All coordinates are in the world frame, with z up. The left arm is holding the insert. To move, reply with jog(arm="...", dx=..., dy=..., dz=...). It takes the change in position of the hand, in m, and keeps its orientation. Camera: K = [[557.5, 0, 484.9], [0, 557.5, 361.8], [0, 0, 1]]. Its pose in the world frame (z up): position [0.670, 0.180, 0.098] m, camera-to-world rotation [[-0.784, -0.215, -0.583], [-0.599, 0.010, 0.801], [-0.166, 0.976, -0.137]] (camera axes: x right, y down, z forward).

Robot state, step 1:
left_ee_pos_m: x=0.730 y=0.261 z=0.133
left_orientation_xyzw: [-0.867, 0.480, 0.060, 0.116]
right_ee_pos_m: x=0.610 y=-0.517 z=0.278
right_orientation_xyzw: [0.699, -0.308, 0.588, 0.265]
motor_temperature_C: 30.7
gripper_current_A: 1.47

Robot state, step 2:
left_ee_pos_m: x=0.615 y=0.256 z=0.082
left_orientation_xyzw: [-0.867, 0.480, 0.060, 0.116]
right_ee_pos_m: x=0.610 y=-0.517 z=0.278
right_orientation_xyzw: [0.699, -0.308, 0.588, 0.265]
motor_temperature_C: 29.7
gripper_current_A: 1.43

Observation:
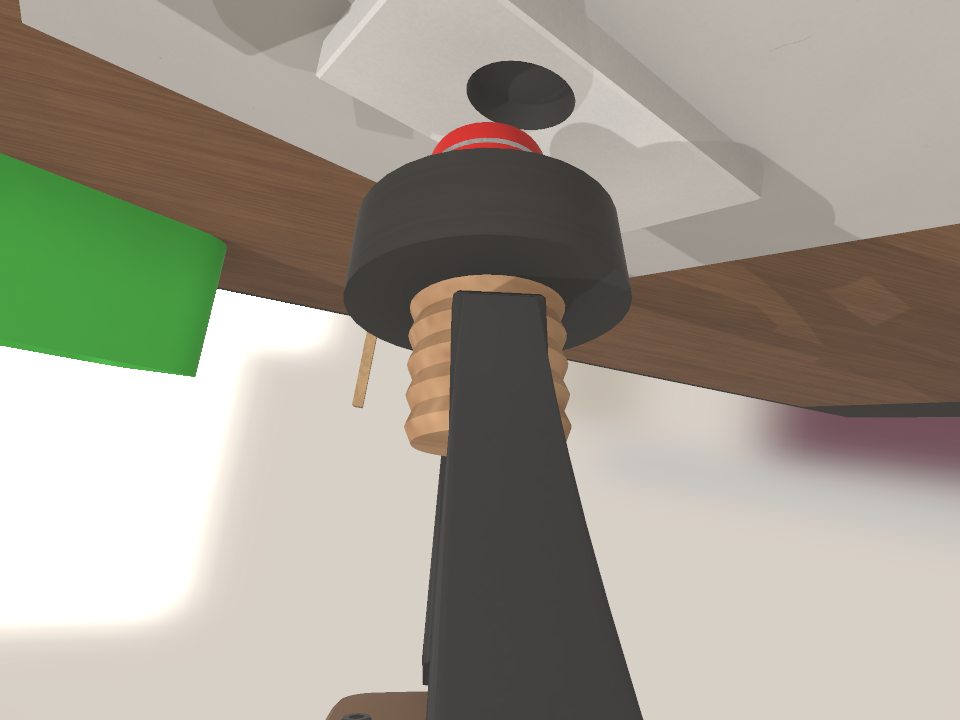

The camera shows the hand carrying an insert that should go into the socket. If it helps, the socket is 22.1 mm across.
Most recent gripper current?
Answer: 1.43 A
